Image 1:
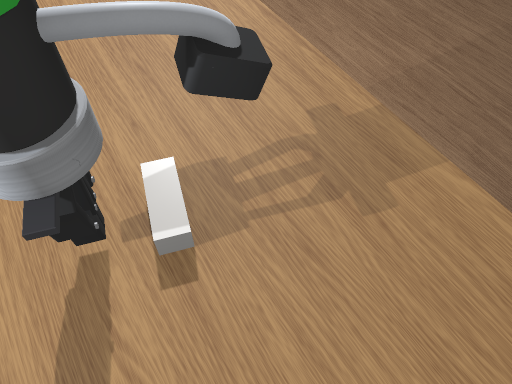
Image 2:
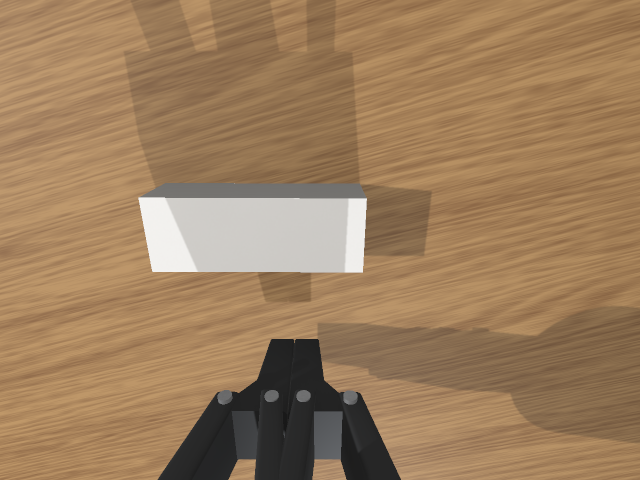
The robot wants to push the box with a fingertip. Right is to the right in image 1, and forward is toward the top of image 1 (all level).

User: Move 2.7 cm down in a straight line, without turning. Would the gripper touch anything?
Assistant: Yes
